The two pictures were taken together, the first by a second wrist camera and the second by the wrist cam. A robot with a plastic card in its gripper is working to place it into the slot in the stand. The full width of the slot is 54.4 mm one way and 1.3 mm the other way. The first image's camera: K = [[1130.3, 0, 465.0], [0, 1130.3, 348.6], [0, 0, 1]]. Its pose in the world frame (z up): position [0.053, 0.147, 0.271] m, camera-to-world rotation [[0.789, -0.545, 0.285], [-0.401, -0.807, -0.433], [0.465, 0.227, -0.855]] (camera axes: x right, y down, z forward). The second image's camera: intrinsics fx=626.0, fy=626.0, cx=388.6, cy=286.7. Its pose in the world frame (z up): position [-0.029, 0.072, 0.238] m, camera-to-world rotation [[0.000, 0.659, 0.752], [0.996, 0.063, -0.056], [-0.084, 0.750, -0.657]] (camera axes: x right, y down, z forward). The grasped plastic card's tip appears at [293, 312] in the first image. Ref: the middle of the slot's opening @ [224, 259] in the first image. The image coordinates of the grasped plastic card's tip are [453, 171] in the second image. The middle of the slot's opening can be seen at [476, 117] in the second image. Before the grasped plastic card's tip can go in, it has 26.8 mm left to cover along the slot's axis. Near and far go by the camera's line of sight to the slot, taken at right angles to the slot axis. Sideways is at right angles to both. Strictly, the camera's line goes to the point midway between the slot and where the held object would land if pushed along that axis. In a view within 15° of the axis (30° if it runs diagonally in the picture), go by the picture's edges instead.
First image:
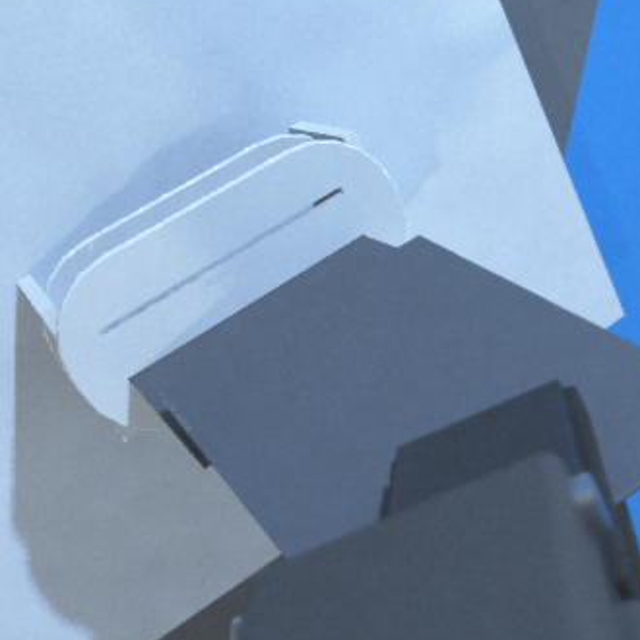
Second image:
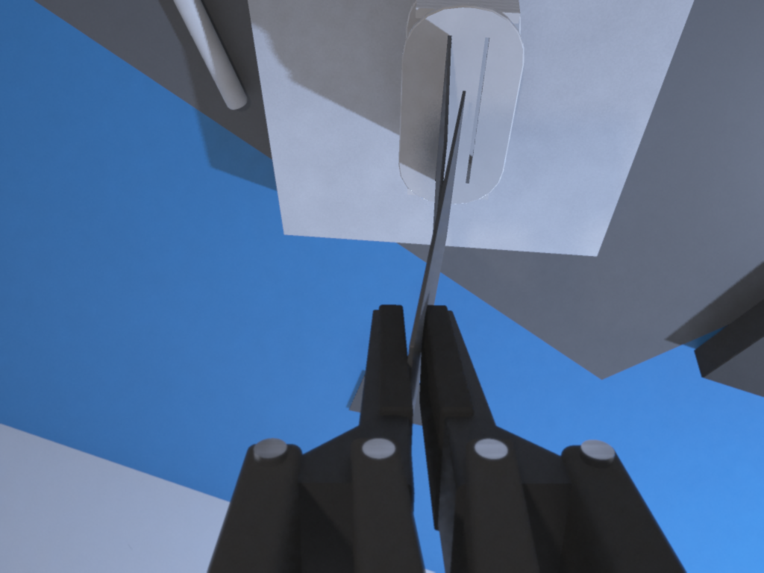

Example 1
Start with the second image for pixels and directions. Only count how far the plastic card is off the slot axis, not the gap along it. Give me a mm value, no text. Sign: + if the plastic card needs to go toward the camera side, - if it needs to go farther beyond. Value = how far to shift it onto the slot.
1
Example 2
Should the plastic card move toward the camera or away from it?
toward
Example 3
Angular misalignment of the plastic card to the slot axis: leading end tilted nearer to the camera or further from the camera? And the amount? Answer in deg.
1° further
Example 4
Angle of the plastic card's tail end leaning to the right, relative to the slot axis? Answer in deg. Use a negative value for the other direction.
-6
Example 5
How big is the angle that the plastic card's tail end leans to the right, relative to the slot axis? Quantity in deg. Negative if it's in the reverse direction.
-6
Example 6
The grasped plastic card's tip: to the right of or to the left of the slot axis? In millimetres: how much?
7 mm left
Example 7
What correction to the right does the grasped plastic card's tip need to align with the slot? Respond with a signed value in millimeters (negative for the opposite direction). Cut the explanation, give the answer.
7
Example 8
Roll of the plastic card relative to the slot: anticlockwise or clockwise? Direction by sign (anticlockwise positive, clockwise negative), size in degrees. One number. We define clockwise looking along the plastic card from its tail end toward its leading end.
-1
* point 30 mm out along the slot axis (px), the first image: [275, 287]
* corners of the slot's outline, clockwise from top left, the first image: [101, 328], [336, 189], [339, 194], [105, 334]
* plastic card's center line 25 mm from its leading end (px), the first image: [352, 358]
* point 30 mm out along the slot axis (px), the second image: [477, 176]
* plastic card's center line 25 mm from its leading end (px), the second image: [442, 227]
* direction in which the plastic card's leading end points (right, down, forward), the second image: [0.19, -0.73, 0.65]
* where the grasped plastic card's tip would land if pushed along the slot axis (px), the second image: [455, 119]
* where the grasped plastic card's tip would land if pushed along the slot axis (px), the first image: [247, 285]
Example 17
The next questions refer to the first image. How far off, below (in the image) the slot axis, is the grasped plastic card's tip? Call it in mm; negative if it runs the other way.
2
